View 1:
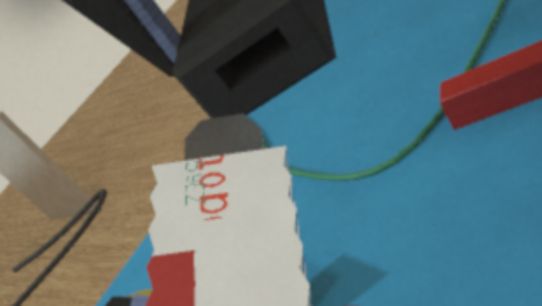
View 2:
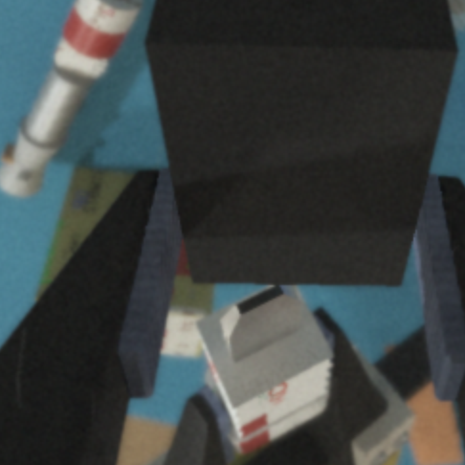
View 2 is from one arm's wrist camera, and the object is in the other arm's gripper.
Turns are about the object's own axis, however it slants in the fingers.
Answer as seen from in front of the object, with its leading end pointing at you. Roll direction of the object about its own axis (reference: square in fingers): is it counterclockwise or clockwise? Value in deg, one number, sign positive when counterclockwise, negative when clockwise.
-10
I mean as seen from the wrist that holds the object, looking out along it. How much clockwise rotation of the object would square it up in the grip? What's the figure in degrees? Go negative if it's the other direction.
10
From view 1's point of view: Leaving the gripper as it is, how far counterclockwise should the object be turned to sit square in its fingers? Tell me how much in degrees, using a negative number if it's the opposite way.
-10
